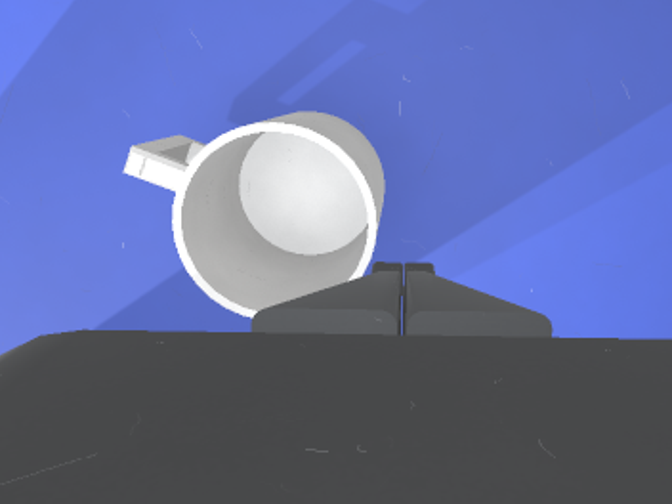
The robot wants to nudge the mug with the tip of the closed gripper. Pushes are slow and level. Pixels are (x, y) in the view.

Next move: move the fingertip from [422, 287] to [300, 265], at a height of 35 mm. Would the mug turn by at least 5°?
Yes.
